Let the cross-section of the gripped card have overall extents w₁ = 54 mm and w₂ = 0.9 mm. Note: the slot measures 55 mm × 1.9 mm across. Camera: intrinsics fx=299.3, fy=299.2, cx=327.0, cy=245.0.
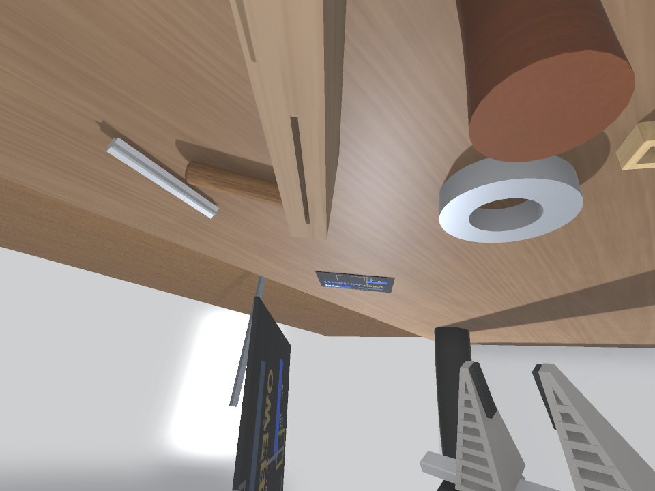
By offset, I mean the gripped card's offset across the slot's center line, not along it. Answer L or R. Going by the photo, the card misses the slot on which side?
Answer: R
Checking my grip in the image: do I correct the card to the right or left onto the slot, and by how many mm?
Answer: Left, 1.1 mm
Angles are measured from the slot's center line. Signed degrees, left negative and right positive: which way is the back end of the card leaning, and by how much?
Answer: +7°
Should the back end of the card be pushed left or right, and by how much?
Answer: Left, 7°
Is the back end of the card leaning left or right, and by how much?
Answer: Right, 7°
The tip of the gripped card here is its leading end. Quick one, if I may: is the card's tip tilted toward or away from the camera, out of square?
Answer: Away
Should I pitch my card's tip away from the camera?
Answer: No.
